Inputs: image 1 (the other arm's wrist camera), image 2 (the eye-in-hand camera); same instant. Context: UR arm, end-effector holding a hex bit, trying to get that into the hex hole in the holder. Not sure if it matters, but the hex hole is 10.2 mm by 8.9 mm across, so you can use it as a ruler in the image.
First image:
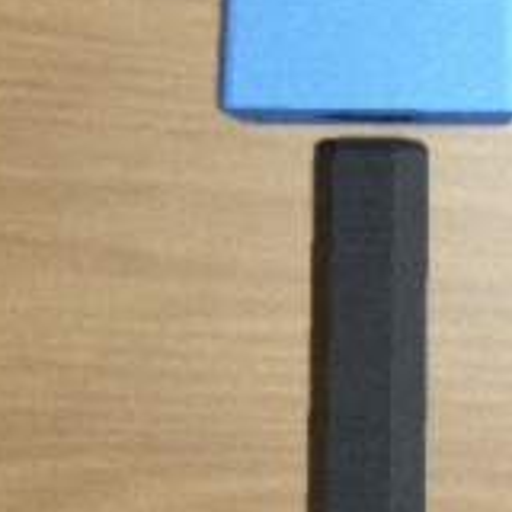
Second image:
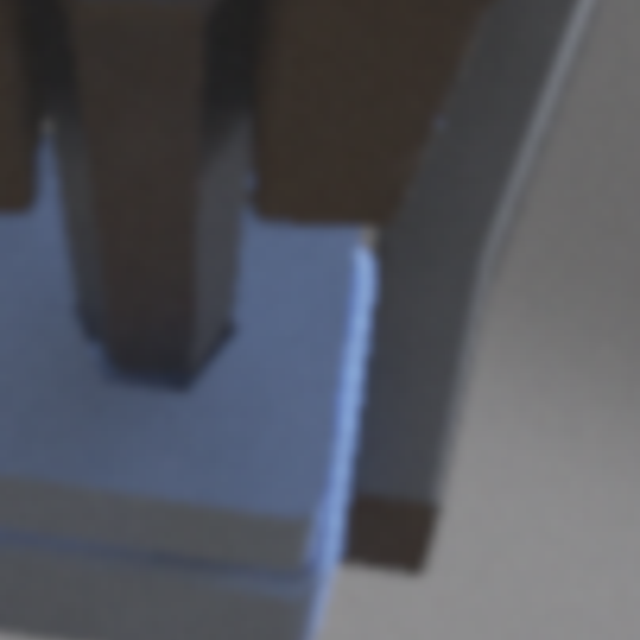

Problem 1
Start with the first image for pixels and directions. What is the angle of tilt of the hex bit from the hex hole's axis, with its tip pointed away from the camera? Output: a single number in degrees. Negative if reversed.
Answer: -7
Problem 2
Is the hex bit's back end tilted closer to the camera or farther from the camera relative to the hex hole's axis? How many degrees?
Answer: Farther, 7°
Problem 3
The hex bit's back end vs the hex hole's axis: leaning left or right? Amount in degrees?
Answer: 0°
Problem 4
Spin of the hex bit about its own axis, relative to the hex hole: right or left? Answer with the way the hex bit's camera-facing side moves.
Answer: Left
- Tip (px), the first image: [371, 139]
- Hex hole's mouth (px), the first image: [371, 118]
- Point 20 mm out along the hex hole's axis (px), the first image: [366, 373]
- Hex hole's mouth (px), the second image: [155, 318]
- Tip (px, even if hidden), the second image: [156, 306]
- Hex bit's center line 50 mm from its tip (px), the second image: [146, 65]
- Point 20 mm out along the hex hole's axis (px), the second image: [159, 197]
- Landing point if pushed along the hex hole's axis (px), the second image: [155, 316]
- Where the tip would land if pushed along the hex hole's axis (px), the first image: [371, 117]
